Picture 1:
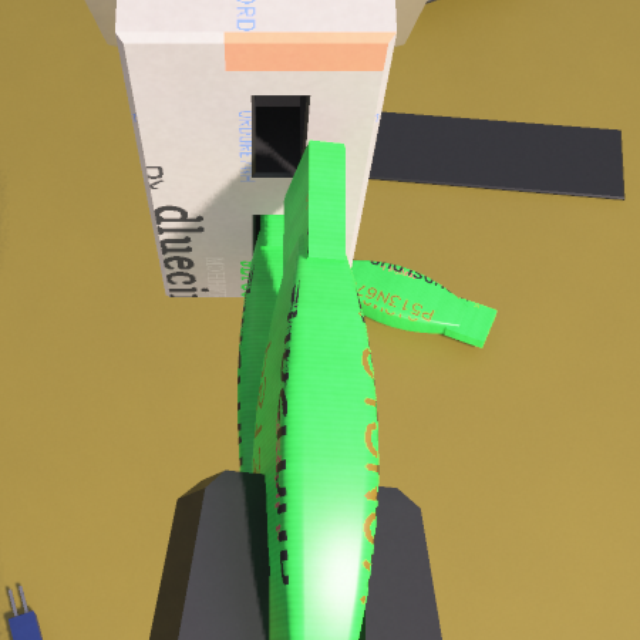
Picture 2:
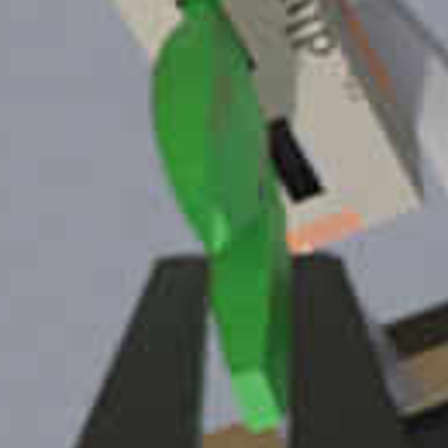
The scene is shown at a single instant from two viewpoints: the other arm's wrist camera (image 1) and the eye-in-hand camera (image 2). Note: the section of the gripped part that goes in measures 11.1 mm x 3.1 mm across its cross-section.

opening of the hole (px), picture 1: [279, 138]
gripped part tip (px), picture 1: [313, 170]
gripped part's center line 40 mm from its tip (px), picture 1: [309, 632]
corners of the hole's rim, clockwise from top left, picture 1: [254, 97], [306, 97], [300, 175], [255, 175]
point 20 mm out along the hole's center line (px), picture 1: [280, 349]
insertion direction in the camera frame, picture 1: [0.00, -0.95, 0.32]
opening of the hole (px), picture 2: [288, 161]
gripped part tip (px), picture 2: [263, 176]
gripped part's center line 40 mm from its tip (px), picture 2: [256, 366]
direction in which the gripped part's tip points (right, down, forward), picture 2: [-0.01, -0.52, 0.85]
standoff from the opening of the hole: 2.6 mm
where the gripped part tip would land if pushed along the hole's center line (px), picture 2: [263, 164]
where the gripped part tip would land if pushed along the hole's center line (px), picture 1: [312, 144]

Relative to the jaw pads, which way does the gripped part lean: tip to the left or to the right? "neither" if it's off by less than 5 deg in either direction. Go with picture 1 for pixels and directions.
neither

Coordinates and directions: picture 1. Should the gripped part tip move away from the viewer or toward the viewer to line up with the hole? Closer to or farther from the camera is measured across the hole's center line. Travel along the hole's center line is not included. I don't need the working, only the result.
toward

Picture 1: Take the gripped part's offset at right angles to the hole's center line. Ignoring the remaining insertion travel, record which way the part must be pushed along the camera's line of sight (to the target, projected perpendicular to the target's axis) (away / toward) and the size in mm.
Toward, 1.1 mm

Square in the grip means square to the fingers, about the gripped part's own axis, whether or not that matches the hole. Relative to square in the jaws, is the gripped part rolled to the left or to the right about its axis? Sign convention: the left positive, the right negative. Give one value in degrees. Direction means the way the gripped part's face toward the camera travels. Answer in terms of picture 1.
14.8

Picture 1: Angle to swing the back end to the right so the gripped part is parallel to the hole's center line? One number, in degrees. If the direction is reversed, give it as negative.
1.3

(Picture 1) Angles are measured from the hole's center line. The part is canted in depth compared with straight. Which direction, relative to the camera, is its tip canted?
Toward the camera

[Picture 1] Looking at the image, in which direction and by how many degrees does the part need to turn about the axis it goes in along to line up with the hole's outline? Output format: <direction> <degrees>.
counterclockwise 9.6

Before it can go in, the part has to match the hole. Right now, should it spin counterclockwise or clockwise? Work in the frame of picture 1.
counterclockwise

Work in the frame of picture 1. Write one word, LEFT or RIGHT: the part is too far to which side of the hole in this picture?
RIGHT

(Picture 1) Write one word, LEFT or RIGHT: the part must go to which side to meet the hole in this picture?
LEFT

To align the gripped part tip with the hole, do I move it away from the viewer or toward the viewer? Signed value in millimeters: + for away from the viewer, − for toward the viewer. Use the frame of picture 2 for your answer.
-0.4

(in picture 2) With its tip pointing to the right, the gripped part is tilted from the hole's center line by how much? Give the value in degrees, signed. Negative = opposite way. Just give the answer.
0.8

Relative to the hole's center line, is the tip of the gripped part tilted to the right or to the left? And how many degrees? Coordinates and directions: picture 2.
right, 0.8 deg
